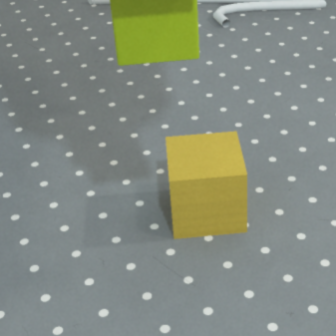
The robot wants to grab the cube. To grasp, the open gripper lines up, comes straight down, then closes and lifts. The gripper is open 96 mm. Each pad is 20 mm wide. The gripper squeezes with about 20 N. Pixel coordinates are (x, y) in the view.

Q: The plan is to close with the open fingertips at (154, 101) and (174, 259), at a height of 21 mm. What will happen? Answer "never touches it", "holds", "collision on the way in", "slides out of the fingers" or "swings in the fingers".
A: holds
